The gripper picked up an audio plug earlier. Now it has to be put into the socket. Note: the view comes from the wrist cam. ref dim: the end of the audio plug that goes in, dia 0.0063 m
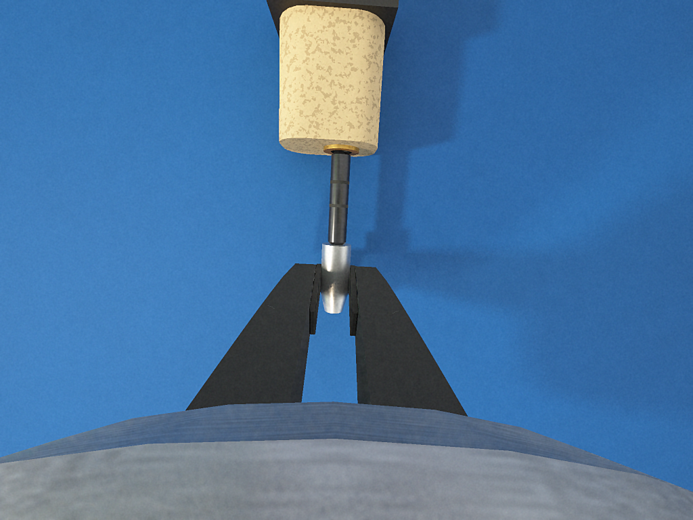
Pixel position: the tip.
x=341, y=152
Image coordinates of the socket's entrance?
x=341, y=152
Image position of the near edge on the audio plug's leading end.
x=341, y=151
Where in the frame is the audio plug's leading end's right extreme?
x=348, y=153
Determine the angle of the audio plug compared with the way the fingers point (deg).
71
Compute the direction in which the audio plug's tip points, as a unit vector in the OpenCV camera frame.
[0.05, -0.98, -0.18]
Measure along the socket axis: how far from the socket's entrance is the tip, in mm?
0.2 mm
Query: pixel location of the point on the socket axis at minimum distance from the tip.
x=341, y=152
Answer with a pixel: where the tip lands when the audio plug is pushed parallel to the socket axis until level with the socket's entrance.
x=341, y=152
